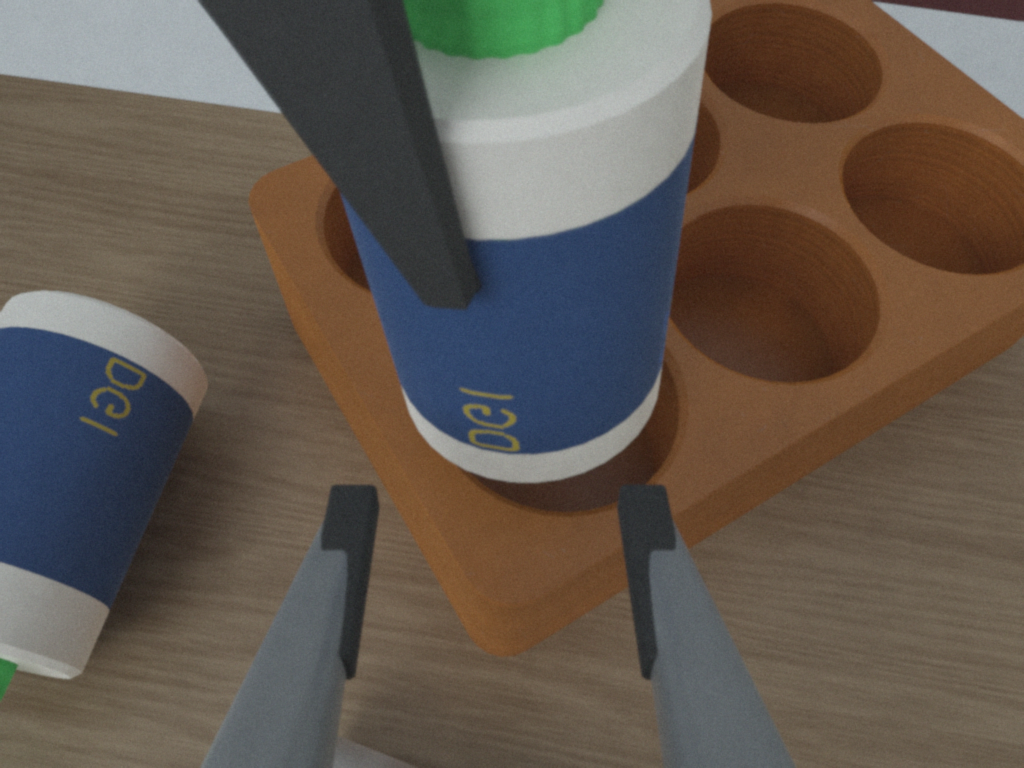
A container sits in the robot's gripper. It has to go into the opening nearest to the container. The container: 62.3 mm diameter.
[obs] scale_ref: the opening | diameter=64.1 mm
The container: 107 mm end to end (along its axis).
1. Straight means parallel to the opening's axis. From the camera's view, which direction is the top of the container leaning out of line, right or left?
Left

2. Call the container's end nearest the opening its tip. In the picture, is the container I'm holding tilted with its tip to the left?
No

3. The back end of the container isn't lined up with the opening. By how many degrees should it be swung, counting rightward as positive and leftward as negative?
+7°

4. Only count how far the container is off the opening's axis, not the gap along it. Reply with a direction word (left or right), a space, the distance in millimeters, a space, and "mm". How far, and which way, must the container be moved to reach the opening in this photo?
right 8 mm

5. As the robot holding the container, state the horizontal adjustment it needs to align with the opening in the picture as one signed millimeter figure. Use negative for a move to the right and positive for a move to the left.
-8 mm

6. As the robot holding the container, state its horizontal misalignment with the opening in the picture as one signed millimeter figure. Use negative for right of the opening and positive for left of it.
+8 mm

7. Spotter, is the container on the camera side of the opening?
Yes

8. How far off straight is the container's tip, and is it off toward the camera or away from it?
5°, toward the camera

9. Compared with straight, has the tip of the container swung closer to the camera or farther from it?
closer

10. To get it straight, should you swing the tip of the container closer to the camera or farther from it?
farther
